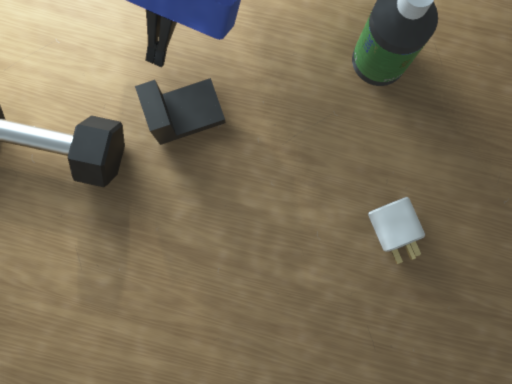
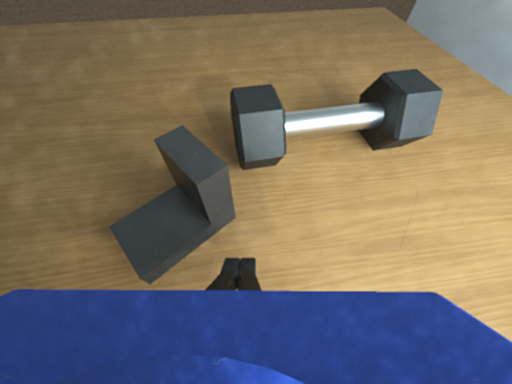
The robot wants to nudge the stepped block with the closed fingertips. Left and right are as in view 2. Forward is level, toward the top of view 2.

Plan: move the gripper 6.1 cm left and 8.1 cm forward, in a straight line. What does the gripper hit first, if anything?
The stepped block

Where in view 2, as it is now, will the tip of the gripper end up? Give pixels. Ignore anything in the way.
(174, 169)

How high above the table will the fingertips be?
1.9 cm
